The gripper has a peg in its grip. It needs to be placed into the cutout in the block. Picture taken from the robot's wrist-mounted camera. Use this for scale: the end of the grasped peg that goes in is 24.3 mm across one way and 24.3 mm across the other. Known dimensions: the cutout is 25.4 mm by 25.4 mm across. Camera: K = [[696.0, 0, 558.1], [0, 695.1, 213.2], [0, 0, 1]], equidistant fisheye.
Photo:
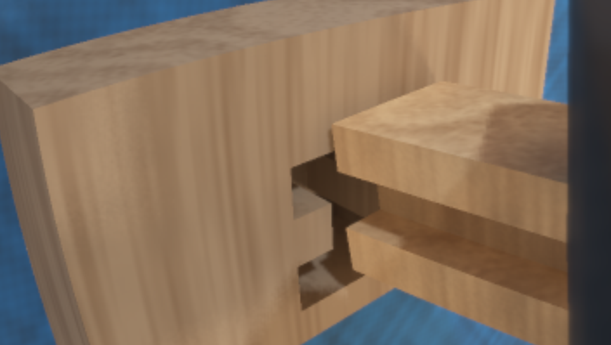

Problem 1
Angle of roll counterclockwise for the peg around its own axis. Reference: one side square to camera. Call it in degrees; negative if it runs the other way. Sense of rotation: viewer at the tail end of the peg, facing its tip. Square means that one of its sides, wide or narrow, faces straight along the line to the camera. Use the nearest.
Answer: 32
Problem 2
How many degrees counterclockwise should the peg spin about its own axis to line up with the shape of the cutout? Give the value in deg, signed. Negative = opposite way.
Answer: -3
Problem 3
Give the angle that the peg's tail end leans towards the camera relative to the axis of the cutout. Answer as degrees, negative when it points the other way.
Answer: 4
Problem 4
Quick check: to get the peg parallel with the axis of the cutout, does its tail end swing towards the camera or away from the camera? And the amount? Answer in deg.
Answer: Away, 4°
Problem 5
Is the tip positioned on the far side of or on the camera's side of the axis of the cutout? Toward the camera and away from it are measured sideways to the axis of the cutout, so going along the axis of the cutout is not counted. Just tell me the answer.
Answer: Far side
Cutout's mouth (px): [356, 214]
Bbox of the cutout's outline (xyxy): [292, 125, 411, 304]
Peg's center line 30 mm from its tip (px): [547, 215]
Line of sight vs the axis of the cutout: 50°
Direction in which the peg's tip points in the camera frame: [-0.85, -0.24, 0.47]
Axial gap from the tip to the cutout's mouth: 1.6 mm
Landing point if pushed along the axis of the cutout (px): [385, 167]
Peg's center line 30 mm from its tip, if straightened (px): [545, 239]
